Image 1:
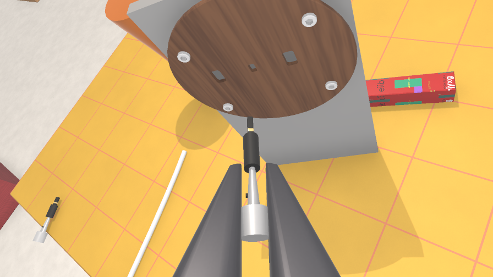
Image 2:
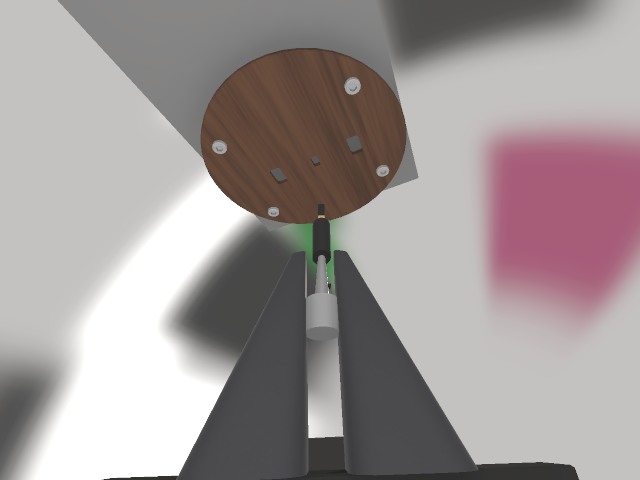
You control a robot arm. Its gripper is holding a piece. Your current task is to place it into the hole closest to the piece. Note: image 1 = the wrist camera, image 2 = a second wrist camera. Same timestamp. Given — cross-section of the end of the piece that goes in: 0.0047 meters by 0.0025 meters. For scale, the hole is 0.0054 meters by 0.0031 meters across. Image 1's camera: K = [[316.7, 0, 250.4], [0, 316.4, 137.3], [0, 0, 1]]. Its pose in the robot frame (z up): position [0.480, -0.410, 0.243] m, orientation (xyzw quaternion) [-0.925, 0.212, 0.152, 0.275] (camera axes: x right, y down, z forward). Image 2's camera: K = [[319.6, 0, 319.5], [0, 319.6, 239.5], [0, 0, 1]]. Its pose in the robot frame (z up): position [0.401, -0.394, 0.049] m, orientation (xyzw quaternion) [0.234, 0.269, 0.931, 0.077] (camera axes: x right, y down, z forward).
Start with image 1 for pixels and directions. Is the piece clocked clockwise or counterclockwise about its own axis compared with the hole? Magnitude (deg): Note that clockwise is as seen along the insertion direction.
Hard to tell from this view: somewhere between 41° clockwise and 13° clockwise. I'd look again from closer, or from another side.
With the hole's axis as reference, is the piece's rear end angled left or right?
Right
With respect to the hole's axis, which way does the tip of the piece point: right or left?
Left
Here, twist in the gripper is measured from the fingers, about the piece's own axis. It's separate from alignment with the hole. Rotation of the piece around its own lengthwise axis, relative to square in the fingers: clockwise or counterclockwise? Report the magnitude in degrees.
Hard to tell from this view: probably between 17° clockwise and 11° counterclockwise. I'd look again from closer, or from another side.
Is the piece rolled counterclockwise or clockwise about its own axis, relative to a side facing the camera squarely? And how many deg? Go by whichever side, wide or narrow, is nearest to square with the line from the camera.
Unclear from this view: probably between 34° clockwise and 2° counterclockwise. I'd look again from closer, or from another side.
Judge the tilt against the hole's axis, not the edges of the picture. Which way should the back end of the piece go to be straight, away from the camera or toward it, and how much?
Away from the camera, 2 degrees.
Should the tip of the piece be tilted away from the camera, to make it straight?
No
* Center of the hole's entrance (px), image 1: (252, 68)
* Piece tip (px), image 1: (249, 119)
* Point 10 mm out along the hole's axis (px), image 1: (251, 84)
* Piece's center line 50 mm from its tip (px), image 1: (255, 236)
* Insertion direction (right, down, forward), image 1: [0.04, -0.88, 0.47]
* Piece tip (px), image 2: (321, 207)
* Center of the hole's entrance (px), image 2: (315, 161)
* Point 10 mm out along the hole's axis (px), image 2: (317, 176)
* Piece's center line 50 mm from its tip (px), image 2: (322, 331)
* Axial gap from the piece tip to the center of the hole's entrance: 29 mm
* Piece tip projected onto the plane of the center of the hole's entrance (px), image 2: (315, 161)
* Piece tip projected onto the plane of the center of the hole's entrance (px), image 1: (252, 68)
